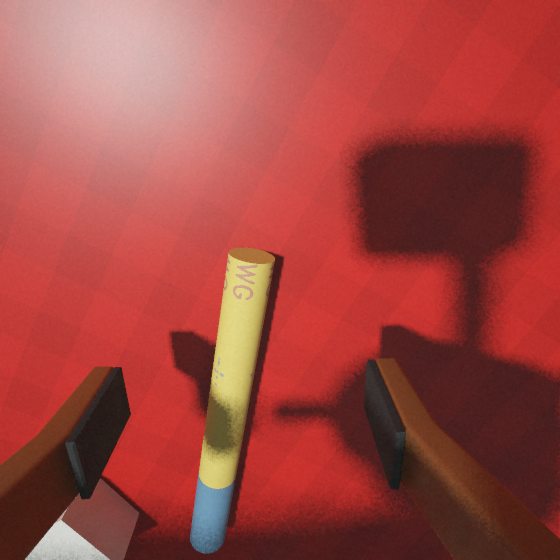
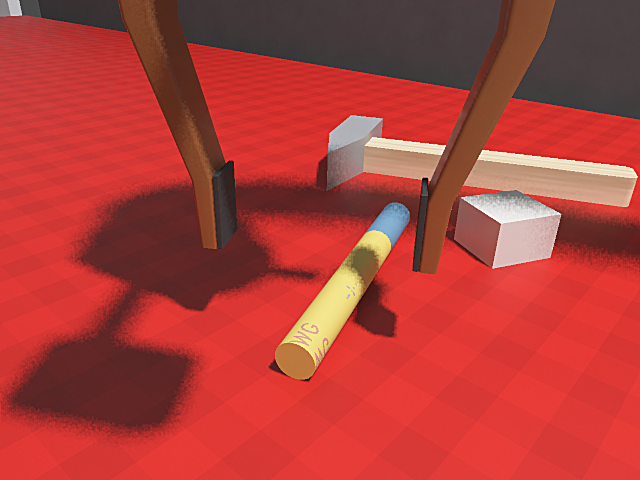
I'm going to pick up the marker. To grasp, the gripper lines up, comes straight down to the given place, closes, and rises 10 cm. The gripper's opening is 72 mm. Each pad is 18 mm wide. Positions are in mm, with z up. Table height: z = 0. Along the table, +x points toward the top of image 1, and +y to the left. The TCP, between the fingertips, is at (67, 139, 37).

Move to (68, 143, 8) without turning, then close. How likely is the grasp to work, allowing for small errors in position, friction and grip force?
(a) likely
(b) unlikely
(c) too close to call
c

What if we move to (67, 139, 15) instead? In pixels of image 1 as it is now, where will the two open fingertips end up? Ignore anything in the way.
(148, 351) and (351, 345)
